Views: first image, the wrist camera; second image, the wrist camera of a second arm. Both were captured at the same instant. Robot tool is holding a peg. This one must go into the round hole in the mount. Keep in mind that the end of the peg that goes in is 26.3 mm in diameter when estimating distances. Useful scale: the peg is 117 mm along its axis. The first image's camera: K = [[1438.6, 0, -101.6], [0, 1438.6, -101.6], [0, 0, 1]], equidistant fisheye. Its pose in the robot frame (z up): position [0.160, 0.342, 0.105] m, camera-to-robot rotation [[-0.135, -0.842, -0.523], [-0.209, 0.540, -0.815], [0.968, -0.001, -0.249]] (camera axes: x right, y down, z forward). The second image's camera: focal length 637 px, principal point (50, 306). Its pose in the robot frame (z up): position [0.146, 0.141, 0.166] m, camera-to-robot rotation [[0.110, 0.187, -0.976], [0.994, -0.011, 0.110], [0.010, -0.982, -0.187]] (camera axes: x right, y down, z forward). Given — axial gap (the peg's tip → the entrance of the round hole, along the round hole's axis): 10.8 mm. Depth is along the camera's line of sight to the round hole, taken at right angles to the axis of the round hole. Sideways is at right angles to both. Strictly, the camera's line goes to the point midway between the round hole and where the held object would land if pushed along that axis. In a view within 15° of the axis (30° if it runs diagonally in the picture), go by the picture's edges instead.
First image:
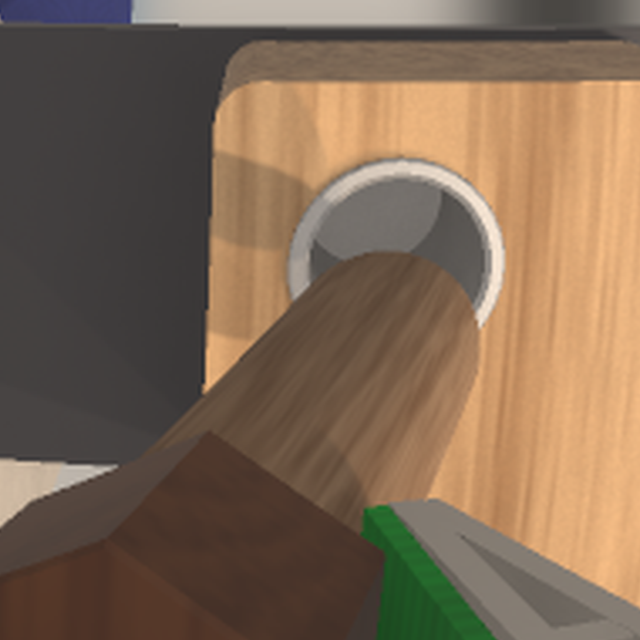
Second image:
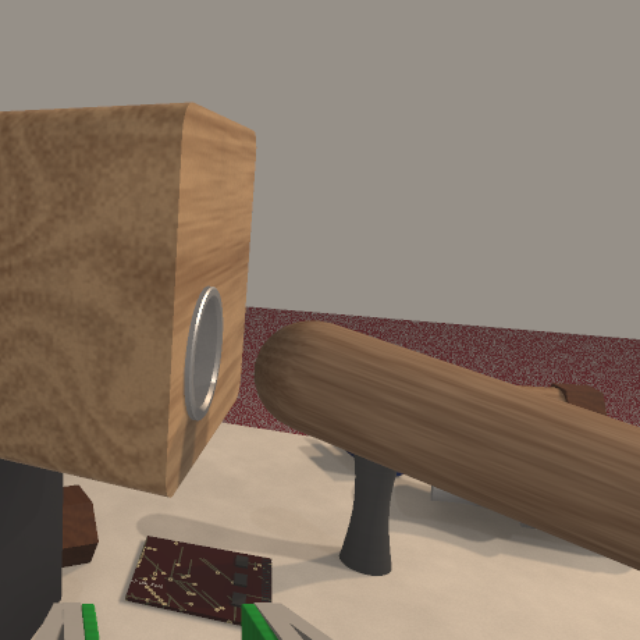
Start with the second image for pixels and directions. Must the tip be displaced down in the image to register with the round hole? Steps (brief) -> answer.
Tip at (258, 356), round hole at (208, 353)
Gap along the axis ≈ 10.8 mm
Pushed straight in, it lands at (213, 350)
Its miss has a component of 3.8 px up in the image
Scale that way ≈ 4.07 px/mm
Offset = 3.8 / 4.07 = 0.9 mm
Final answer: yes
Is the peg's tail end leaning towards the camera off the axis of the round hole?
no
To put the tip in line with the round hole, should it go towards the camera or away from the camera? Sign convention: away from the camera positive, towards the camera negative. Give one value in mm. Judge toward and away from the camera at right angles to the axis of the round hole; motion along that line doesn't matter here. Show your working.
The second image: tip at (258, 356), round hole at (208, 353)
The first image: tip at (399, 323), round hole at (397, 268)
Let g be the gap along the axis, d the offset away from the second image's camera, and s the offset downward in the second image
s ≈ -0.9 mm
In the second image it looks 11.7 mm out along the axis: 0.98 g + 0.2 d = 11.7
In the first image it looks 7.4 mm out along the axis: 0.26 g + 0.77 d - 0.58 s = 7.4
Solving: g = 10.9 mm, d = 5.3 mm
Final answer: -5.3
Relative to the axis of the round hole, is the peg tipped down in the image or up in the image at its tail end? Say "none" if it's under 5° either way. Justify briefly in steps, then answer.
Tip at (258, 356)
50 mm back along its center line: (490, 442)
If it were straight, that would be at (508, 386)
The difference has a component of 58.5 px down in the image
At about 4.78 px/mm, that's 58.5 / 4.78 = 12.2 mm
Its tail end leans asin(12.2 / 50) = 14° that way, so its tip points up in the image
Final answer: down
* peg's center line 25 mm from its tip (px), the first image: (365, 375)
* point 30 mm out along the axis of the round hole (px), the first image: (417, 325)
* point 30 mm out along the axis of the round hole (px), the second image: (344, 370)
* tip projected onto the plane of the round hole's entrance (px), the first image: (392, 302)
